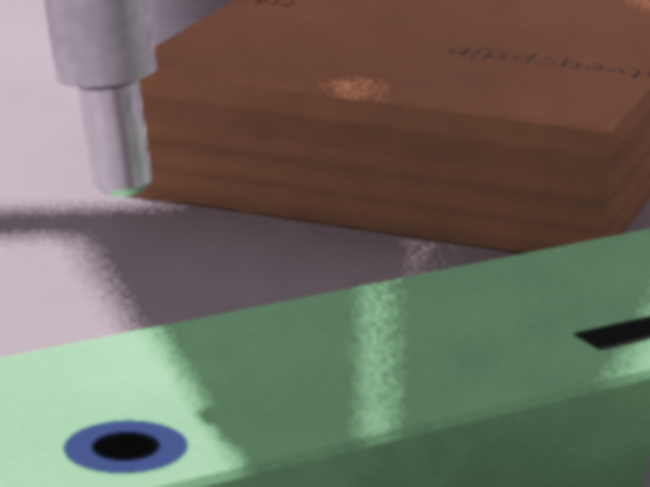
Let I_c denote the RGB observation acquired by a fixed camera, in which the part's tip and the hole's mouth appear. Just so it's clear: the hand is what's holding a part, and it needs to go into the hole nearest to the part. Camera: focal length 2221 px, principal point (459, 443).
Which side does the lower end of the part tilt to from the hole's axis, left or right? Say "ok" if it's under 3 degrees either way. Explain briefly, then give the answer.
Lower end at (124, 189)
10 mm back along its center line: (108, 83)
If it were straight, that would be at (121, 83)
The difference has a component of 12.9 px left
At about 11.3 px/mm, that's 12.9 / 11.3 = 1.1 mm
Its top leans asin(1.1 / 10) = 6° that way, so its lower end points right
Answer: Right
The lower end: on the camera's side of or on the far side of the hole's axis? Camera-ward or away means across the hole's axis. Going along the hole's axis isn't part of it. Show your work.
Lower end at (124, 189), hole at (125, 446)
Gap along the axis ≈ 19.7 mm
Pushed straight in, it lands at (130, 385)
Its miss has a component of 60.5 px away from the camera
Scale that way ≈ 4.55 px/mm
Offset = 60.5 / 4.55 = 13.3 mm
Answer: Far side
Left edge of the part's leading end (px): (103, 192)
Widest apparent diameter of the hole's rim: 69 px
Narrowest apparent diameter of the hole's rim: 30 px
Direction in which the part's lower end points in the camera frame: [0.08, 0.90, 0.42]
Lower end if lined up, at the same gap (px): (119, 241)
